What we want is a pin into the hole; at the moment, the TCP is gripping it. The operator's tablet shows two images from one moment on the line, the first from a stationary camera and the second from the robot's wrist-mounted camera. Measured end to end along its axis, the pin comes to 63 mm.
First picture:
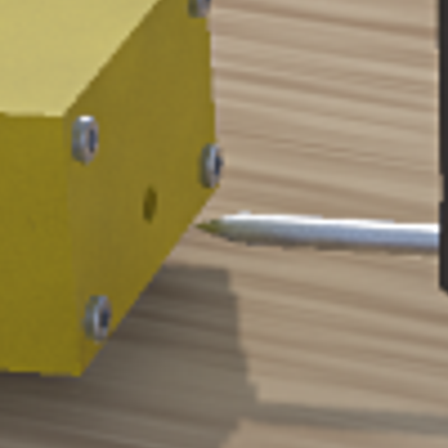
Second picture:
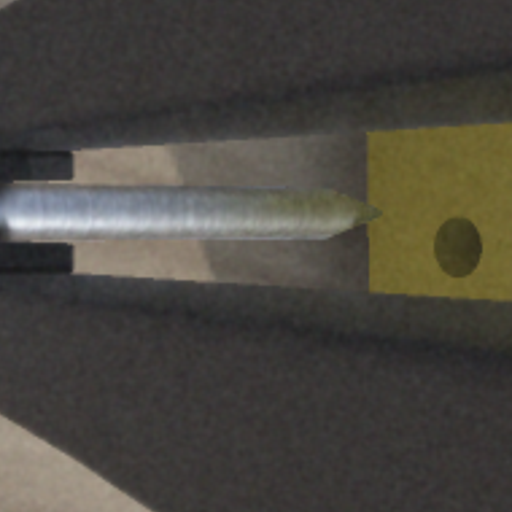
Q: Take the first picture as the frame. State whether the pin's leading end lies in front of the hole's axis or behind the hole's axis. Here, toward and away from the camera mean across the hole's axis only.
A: in front
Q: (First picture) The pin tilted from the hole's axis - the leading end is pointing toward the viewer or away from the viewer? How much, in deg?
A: 0°
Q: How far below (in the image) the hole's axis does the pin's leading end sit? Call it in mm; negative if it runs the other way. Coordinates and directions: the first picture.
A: 3
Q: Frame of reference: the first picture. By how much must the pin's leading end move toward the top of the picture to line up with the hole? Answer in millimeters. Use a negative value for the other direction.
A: 3
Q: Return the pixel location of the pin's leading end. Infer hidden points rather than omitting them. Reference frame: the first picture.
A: (196, 226)
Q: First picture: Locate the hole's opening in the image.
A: (150, 204)
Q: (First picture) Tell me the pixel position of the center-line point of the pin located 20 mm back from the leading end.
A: (340, 235)
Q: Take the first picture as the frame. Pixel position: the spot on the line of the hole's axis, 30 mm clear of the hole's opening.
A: (365, 217)
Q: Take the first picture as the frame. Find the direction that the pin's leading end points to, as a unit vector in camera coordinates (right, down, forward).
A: [-0.97, -0.02, 0.23]
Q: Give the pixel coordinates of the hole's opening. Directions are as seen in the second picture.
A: (457, 247)
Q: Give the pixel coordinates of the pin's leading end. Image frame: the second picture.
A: (379, 213)
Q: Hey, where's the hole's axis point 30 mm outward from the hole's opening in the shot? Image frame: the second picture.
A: (168, 250)
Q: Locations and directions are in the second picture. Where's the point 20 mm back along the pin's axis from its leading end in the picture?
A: (185, 212)
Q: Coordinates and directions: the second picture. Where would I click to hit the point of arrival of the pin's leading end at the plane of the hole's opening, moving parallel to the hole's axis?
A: (443, 213)
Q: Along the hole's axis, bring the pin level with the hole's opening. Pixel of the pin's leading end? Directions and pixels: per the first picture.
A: (144, 222)
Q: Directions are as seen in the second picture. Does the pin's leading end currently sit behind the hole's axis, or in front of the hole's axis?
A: behind
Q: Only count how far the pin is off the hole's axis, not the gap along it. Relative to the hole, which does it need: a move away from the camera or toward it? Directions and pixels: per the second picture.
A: toward
